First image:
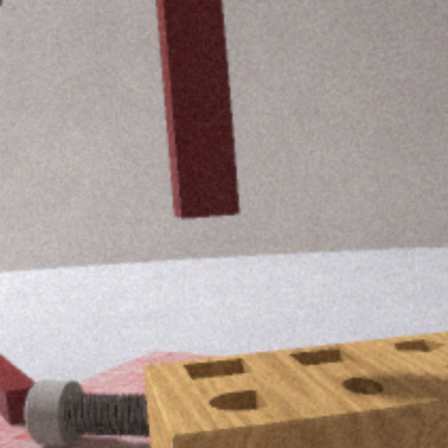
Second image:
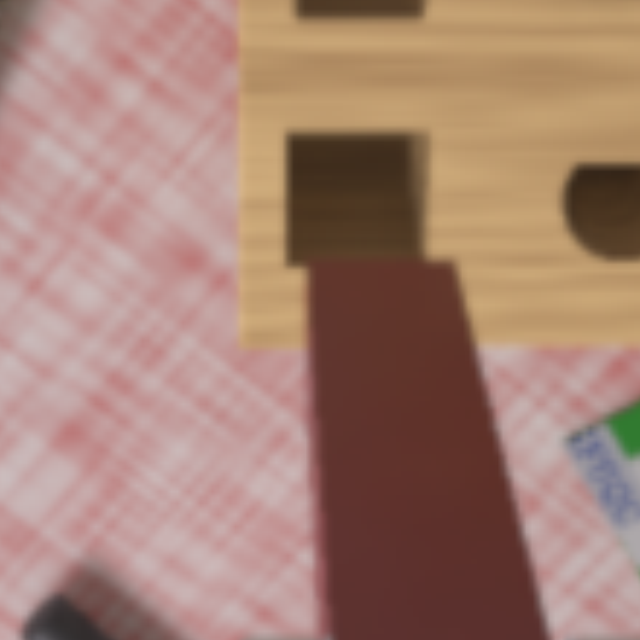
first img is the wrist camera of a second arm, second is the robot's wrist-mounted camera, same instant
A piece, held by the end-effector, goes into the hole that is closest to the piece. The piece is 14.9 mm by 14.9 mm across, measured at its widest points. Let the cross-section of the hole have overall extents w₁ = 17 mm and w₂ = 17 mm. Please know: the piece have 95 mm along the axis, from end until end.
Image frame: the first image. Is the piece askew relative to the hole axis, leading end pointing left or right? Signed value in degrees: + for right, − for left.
0
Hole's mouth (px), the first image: (218,368)
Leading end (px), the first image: (206,215)
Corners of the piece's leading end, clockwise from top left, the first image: (174,217), (228,212), (240,214), (181,219)
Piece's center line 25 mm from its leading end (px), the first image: (198,120)
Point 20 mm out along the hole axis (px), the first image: (212,295)
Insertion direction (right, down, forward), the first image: [0.08, 0.97, 0.22]
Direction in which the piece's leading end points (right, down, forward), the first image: [0.08, 0.97, 0.22]
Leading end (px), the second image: (378,327)
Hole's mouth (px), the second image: (357,200)
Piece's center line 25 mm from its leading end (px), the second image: (393,427)
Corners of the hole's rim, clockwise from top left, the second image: (285,131), (430,131), (426,268), (285,268)
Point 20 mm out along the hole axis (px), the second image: (364,256)
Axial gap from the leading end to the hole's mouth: 41.1 mm
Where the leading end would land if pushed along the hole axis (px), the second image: (360,203)
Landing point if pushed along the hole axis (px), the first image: (217,368)
